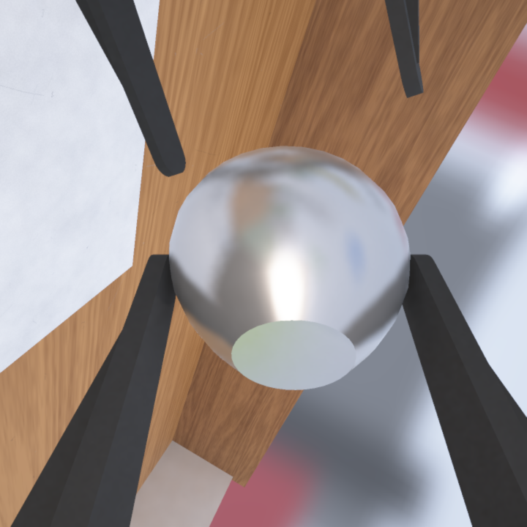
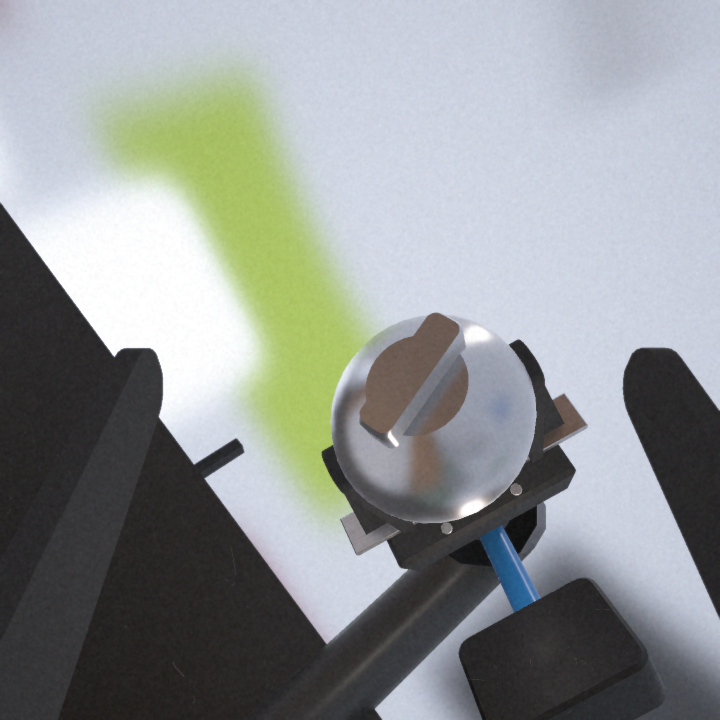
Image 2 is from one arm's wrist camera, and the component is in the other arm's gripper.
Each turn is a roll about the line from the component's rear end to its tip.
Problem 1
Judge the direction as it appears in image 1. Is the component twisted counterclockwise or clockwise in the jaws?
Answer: clockwise
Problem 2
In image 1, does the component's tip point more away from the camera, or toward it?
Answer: away
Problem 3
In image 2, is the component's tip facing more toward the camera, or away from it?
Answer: toward
